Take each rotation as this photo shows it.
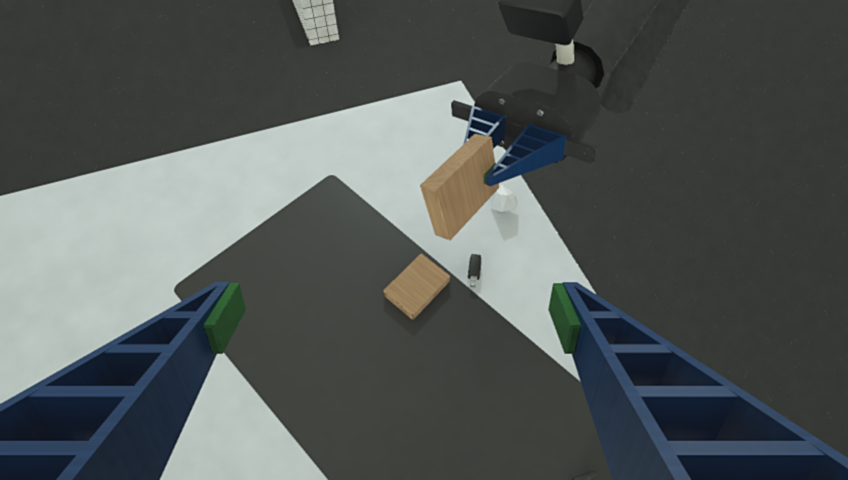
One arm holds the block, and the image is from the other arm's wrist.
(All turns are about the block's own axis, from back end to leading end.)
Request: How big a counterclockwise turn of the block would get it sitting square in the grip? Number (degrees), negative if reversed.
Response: -9.9
